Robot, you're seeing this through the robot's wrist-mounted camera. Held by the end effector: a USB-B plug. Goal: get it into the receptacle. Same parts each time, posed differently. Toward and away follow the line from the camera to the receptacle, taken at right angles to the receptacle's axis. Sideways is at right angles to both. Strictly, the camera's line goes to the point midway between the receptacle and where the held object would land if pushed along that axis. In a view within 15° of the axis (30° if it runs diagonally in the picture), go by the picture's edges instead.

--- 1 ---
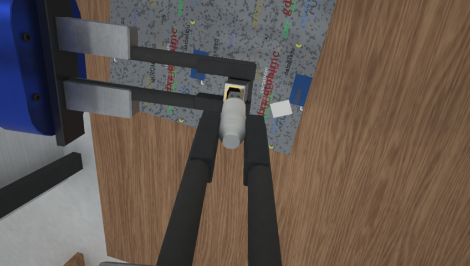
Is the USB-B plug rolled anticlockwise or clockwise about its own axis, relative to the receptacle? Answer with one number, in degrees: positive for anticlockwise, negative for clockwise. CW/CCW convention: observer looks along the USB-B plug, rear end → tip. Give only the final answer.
0

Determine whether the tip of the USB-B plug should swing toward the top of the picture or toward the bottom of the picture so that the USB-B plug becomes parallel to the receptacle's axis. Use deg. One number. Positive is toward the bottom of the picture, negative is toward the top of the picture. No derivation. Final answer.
11

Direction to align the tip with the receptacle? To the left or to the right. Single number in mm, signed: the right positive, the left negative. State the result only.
-1.9

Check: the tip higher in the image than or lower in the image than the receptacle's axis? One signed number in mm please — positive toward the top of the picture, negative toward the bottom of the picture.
-0.6
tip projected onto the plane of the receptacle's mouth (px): (237, 95)
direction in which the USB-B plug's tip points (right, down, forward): [0.04, -0.53, 0.84]

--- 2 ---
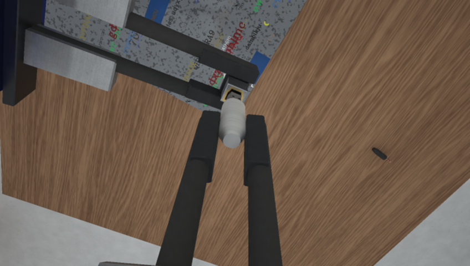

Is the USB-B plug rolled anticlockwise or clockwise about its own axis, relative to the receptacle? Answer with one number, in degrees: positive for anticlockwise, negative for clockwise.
0

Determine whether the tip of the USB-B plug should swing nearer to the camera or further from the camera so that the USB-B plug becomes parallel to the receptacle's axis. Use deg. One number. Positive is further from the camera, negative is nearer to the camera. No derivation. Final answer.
0

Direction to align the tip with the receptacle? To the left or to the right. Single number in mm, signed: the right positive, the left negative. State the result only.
-0.1

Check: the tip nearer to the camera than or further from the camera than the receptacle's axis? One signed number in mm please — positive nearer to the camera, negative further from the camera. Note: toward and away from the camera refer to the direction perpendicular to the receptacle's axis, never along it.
0.1
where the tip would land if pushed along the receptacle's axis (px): (234, 96)
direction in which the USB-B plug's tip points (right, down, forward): [0.02, -0.51, 0.86]

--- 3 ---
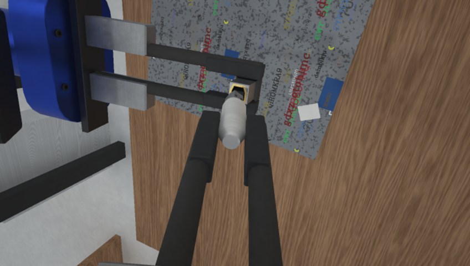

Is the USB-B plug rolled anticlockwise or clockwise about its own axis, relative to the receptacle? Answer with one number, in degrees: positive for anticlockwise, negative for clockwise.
-32

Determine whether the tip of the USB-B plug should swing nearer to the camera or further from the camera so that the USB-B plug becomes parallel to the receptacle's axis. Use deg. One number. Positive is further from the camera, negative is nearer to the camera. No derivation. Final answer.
-10

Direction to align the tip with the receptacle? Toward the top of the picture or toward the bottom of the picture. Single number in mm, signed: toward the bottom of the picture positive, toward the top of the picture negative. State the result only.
-1.4

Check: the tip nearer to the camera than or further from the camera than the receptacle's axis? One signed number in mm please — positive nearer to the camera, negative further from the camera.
1.1
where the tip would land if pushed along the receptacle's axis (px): (240, 94)
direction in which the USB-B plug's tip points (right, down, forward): [0.04, -0.53, 0.84]

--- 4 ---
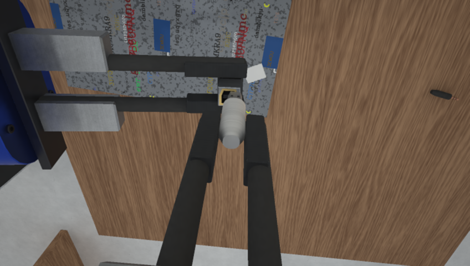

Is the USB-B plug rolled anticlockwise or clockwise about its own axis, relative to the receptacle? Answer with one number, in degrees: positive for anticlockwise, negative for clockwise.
-3

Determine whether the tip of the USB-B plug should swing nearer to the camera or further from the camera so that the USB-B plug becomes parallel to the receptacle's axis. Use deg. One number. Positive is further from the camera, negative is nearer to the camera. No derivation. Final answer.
0

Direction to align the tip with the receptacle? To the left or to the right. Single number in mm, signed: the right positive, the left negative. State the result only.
-3.5
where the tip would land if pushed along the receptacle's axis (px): (235, 97)
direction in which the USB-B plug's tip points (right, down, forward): [0.04, -0.53, 0.84]

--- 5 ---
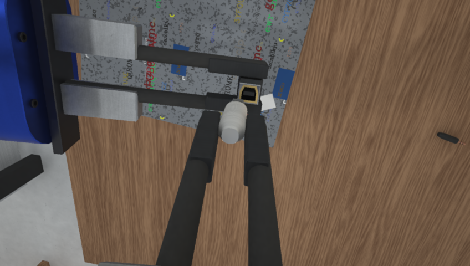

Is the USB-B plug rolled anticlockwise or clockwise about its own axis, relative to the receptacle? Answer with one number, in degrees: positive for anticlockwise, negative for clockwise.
1

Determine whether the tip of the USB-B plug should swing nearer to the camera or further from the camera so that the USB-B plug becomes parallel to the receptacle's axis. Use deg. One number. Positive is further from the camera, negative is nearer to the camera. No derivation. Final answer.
0

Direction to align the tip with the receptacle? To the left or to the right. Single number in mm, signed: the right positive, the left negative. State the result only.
5.0

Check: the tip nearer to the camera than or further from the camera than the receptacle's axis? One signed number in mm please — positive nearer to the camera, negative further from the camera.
-6.1
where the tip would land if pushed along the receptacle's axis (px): (238, 102)
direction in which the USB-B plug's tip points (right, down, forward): [0.08, -0.39, 0.92]

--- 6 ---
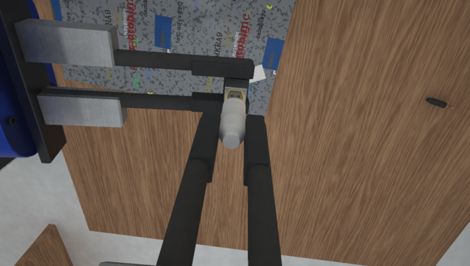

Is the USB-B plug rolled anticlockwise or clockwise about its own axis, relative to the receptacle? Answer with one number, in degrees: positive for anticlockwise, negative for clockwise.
0

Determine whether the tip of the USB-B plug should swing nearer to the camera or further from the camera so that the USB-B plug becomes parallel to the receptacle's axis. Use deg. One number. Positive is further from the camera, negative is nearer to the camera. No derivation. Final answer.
0

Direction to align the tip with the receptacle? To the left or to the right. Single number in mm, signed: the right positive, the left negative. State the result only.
0.0

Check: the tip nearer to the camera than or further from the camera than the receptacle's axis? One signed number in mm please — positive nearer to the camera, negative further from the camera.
0.0
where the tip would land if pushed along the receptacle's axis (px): (235, 97)
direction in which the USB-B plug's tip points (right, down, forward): [0.04, -0.53, 0.84]

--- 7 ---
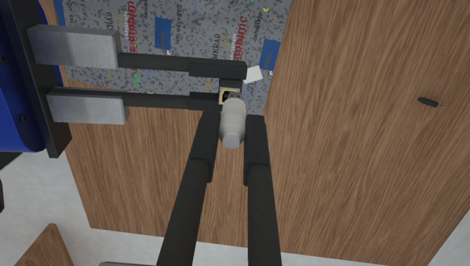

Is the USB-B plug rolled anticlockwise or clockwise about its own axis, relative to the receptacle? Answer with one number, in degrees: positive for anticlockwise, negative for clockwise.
0

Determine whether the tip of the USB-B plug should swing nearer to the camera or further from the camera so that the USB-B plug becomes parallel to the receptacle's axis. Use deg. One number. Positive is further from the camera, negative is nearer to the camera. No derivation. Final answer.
0

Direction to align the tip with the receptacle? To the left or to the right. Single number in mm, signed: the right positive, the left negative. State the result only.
-3.4

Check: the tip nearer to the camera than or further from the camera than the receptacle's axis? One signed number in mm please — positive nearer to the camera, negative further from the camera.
5.3
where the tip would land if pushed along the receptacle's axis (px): (235, 89)
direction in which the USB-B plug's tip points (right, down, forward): [0.04, -0.53, 0.84]

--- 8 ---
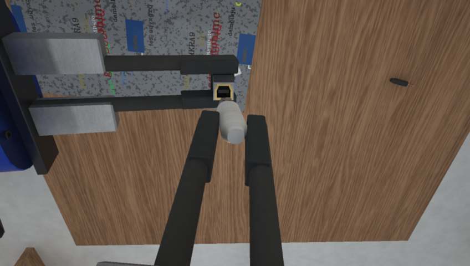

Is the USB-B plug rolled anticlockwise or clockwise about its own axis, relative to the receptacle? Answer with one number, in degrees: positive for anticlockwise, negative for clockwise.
-2

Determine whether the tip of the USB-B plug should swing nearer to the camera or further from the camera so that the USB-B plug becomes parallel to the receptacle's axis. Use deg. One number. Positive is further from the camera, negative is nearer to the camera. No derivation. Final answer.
-8

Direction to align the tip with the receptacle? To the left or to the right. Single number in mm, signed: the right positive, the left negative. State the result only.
-0.2

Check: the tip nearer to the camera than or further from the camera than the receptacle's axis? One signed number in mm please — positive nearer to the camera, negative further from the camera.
-1.9
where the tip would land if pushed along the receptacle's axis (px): (224, 94)
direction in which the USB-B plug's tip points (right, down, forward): [-0.13, -0.41, 0.91]
